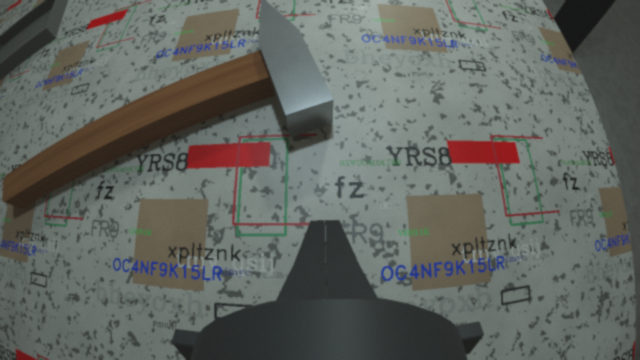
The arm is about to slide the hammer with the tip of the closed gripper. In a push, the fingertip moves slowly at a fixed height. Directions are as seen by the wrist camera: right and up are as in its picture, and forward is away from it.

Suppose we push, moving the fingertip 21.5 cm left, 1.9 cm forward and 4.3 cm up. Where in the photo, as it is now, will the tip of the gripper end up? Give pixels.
(34, 149)

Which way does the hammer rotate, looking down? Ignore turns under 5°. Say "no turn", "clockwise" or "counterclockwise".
clockwise
